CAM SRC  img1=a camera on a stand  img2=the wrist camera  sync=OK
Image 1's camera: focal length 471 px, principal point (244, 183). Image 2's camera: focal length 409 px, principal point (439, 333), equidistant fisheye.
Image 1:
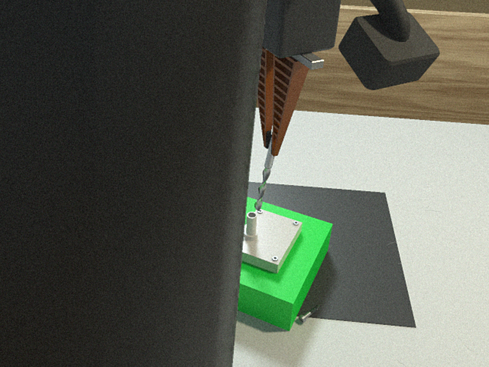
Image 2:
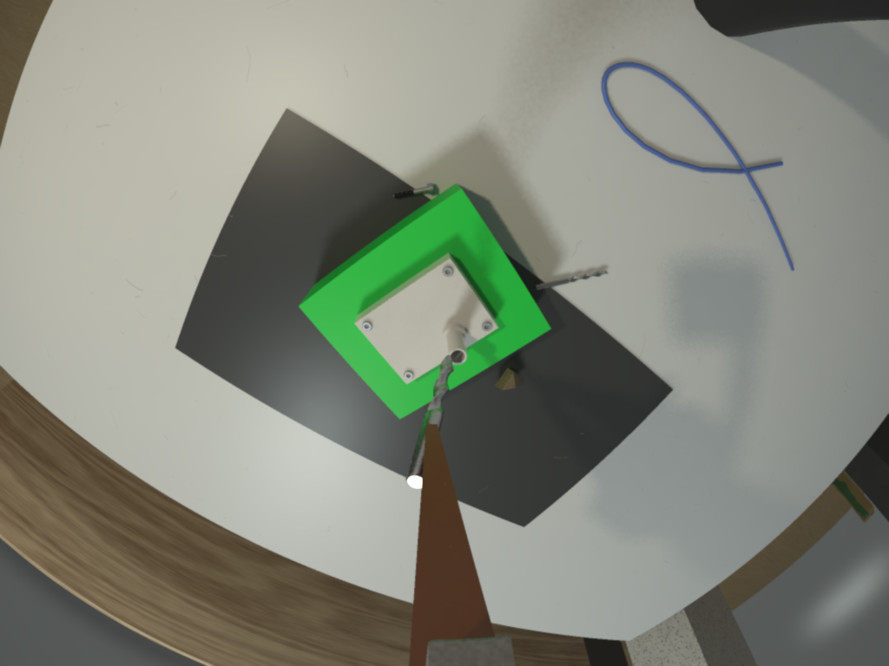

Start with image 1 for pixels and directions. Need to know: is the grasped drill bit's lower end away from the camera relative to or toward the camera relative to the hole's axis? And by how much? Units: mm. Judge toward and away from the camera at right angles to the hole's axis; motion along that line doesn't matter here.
away, 1.7 mm
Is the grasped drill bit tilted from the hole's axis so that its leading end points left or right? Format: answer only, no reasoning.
left
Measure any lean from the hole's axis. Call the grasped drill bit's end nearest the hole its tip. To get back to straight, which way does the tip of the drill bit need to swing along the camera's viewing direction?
Away from the camera
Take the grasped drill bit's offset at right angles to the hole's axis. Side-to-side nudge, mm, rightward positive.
-4.9 mm
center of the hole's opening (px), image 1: (251, 214)
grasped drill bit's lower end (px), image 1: (257, 208)
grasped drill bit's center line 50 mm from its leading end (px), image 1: (268, 166)
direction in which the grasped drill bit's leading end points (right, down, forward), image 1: [-0.19, 0.83, 0.52]
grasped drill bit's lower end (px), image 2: (449, 361)
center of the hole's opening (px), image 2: (457, 356)
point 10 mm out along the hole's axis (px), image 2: (459, 365)
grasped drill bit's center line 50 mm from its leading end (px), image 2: (433, 417)
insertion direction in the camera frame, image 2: [-0.04, -0.43, 0.90]
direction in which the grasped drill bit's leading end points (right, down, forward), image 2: [0.15, -0.42, 0.90]
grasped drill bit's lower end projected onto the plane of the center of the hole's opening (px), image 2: (448, 354)
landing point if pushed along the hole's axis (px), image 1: (256, 214)
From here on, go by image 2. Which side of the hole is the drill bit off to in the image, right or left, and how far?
Left, 4.9 mm
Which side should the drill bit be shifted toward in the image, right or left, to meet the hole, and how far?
Right, 4.9 mm
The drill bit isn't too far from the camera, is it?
No, it isn't.
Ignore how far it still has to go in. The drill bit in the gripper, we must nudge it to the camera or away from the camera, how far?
Away from the camera, 1.9 mm.
